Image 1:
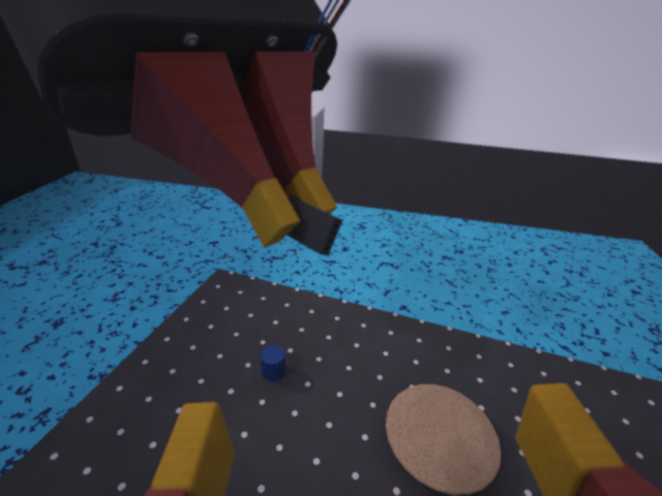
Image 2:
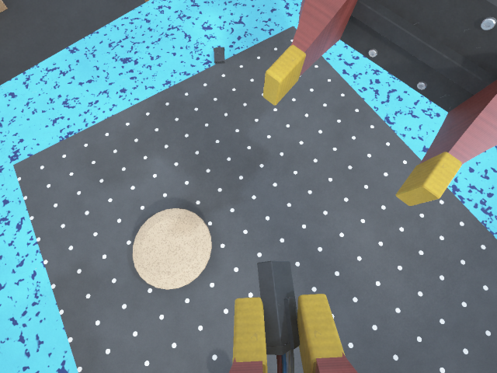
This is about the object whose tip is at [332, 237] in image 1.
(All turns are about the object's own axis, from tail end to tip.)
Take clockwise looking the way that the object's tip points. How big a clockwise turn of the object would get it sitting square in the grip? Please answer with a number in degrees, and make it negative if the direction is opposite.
29

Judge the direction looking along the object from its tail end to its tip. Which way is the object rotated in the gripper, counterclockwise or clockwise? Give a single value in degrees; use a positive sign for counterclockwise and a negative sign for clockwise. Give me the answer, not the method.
29
